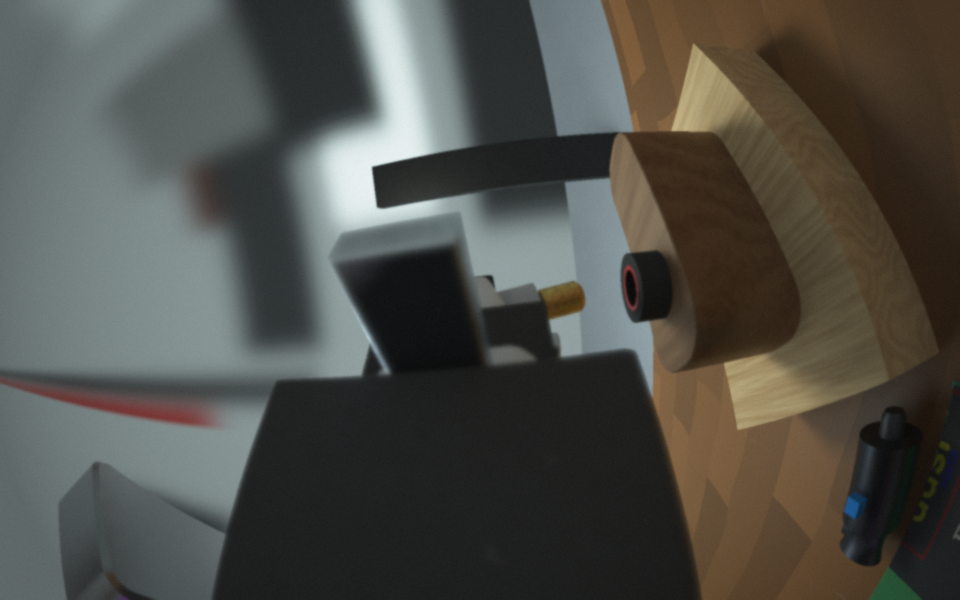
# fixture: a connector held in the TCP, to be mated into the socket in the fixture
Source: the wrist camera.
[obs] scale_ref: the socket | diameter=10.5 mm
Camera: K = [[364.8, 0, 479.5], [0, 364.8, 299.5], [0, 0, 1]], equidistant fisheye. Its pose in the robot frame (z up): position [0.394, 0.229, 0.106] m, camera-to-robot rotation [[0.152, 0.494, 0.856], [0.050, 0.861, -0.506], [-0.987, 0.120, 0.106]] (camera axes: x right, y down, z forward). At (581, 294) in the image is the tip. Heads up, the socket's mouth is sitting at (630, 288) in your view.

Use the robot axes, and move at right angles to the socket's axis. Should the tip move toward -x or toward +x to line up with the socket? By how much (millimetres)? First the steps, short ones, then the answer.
Move toward the bottom of the picture ≈ -0.2 mm, along [0.49, 0.87, 0.00]
Move further from the camera ≈ -10.7 mm, along [0.87, -0.49, 0.00]
x: -0.2 × 0.49 + -10.7 × 0.87 = -9.4 mm
=> 9.4 mm -x
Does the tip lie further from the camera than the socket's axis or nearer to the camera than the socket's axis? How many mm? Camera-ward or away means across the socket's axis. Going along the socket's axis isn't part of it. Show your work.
Tip at (581, 294), socket at (630, 288)
Gap along the axis ≈ 12.7 mm
Pushed straight in, it lands at (620, 290)
Its miss has a component of 10.2 px further from the camera
Scale that way ≈ 0.96 px/mm
Offset = 10.2 / 0.96 = 10.6 mm
=> 10.6 mm further
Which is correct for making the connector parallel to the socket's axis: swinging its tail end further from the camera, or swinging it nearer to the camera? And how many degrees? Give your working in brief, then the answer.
If it were straight, the connector would be seen about 80° from end-on
It's seen about 74° from end-on
Its tail end leans 80 - 74 = 6° nearer to the camera, so its tip points further from the camera
=> 6° further
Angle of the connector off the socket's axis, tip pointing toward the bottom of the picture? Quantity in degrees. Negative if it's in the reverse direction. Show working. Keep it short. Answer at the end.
Tip at (581, 294)
10 mm back along its center line: (550, 303)
If it were straight, that would be at (549, 298)
The difference has a component of 4.3 px toward the bottom of the picture
At about 3.31 px/mm, that's 4.3 / 3.31 = 1.3 mm
Its tail end leans asin(1.3 / 10) = 7° that way, so its tip points toward the top of the picture
=> -7
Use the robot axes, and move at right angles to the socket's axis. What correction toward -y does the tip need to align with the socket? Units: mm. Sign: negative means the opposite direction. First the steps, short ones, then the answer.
Move toward the bottom of the picture ≈ -0.2 mm, along [0.49, 0.87, 0.00]
Move further from the camera ≈ -10.7 mm, along [0.87, -0.49, 0.00]
y: -0.2 × 0.87 + -10.7 × -0.49 = 5.1 mm
=> -5.1
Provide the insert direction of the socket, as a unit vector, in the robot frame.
[0.00, 0.00, -1.00]
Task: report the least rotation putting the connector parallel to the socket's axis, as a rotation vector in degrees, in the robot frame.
[10, 2, 0]
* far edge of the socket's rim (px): (625, 288)
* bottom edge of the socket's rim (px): (632, 306)
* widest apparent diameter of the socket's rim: 37 px
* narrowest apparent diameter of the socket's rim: 11 px
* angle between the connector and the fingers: 80°
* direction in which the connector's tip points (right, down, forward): [0.97, -0.25, 0.00]
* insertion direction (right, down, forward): [0.99, -0.12, -0.11]
